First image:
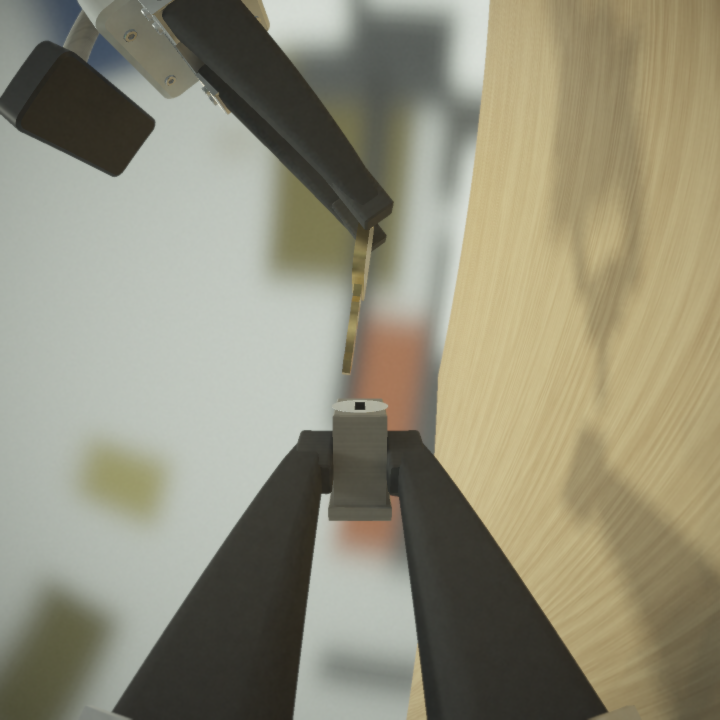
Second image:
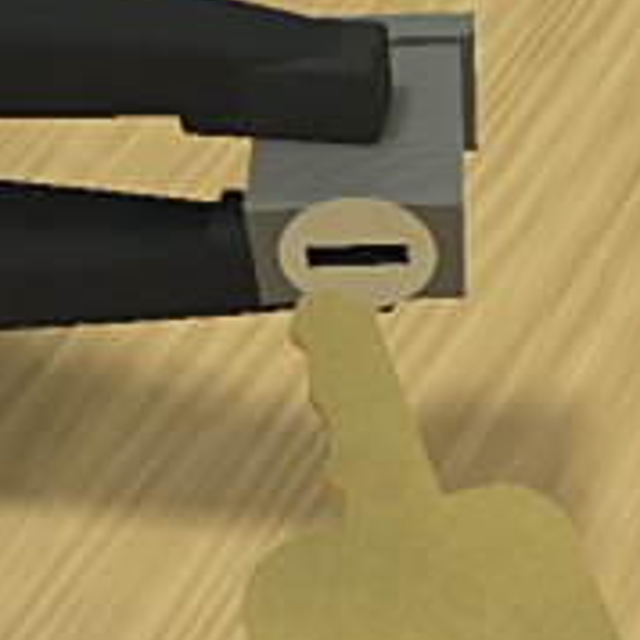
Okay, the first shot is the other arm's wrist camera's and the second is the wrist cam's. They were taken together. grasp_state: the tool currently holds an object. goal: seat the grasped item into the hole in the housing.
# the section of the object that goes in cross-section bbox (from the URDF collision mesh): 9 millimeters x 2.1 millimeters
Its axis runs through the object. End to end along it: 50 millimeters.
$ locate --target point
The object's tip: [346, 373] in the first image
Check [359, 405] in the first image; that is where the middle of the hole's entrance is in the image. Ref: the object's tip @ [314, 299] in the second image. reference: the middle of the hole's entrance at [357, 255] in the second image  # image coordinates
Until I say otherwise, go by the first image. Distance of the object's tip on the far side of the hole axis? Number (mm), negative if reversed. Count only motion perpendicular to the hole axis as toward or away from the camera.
-3.1
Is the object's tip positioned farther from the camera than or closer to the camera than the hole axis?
closer
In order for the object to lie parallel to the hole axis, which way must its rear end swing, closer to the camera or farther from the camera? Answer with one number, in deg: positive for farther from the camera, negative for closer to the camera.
-17.6
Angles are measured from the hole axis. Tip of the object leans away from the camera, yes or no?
No
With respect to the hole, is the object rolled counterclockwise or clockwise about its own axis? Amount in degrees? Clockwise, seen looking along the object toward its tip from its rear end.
clockwise, 1.3°
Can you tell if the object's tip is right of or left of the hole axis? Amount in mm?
left, 3.6 mm
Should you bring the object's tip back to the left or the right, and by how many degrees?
The right, 7.8°
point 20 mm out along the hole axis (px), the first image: [359, 330]
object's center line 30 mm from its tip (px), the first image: [361, 266]
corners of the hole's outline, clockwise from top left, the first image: [354, 402], [365, 402], [365, 410], [354, 410]
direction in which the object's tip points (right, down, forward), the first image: [-0.13, 0.97, -0.20]
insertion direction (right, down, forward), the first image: [0.00, 0.99, 0.11]
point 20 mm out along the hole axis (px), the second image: [348, 419]
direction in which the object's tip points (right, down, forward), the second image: [-0.30, -0.82, 0.48]
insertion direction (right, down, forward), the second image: [0.01, -0.80, 0.61]
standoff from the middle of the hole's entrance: 9.1 mm
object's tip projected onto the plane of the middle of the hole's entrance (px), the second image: [320, 229]
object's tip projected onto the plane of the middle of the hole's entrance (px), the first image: [346, 408]
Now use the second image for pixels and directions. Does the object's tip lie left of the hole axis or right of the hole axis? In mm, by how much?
left, 3.6 mm
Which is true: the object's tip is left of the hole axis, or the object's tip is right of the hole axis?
left
